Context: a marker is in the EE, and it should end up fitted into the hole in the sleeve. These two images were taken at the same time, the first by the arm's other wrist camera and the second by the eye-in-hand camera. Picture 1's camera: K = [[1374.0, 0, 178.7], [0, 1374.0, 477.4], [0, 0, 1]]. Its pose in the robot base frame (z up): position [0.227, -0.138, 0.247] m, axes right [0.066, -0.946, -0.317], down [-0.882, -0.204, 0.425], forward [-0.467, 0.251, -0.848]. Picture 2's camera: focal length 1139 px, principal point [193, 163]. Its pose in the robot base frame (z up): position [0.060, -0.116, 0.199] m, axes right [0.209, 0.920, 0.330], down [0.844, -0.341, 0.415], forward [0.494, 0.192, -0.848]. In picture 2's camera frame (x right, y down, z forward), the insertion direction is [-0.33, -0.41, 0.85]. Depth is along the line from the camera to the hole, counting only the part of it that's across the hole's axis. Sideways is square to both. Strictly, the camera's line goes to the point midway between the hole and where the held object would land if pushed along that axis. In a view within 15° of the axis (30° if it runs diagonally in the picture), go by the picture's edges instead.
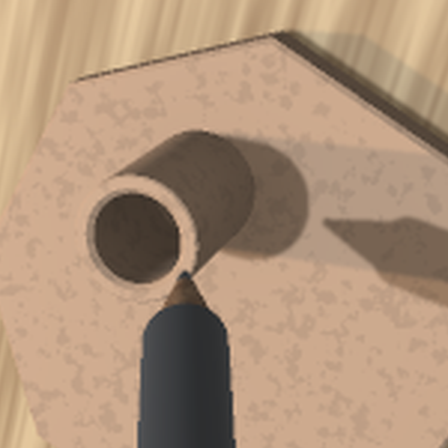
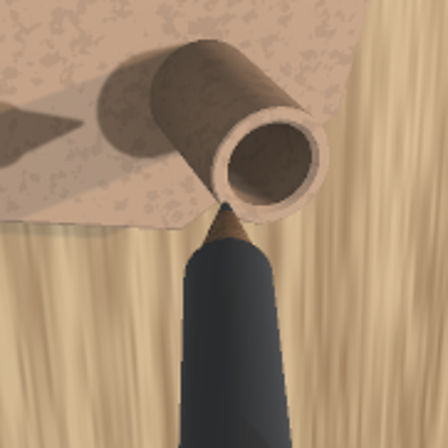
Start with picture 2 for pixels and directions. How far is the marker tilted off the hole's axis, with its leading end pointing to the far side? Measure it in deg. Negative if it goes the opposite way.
13
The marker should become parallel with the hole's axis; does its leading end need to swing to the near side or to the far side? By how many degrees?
13° to the near side
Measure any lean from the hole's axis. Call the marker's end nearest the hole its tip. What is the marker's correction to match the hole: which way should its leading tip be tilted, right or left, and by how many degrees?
Left, 15 degrees
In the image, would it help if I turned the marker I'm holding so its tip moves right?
No
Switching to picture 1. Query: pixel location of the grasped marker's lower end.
[184, 273]
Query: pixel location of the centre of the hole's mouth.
[134, 240]
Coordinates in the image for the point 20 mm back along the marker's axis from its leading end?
[185, 333]
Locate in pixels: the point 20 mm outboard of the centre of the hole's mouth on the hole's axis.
[89, 278]
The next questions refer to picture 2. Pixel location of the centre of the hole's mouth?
[272, 167]
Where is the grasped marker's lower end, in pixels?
[225, 204]
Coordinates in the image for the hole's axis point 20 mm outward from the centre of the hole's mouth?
[324, 222]
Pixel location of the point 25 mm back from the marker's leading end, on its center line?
[228, 285]
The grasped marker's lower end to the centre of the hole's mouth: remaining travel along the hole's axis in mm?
7 mm
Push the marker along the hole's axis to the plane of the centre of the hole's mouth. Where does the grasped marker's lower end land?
[209, 184]
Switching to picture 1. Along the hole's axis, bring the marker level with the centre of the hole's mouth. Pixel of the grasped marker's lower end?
[199, 259]
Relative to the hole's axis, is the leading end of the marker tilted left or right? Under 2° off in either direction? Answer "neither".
Left
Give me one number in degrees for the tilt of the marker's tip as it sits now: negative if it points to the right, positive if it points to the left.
+18°
